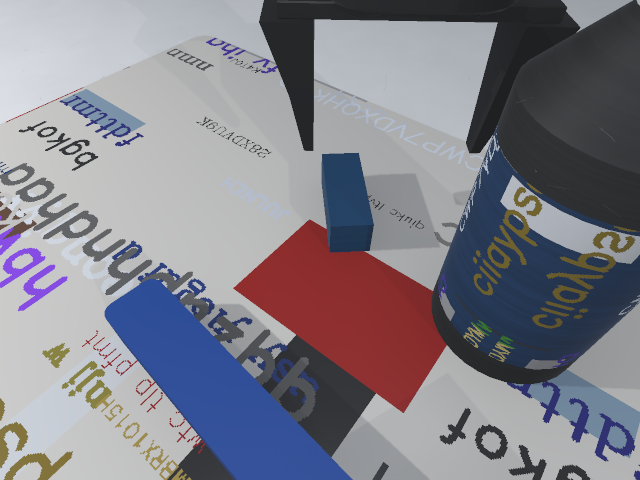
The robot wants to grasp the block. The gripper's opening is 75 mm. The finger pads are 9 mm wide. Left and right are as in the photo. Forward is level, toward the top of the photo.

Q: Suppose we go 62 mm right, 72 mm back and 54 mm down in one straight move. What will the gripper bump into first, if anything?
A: The bottle
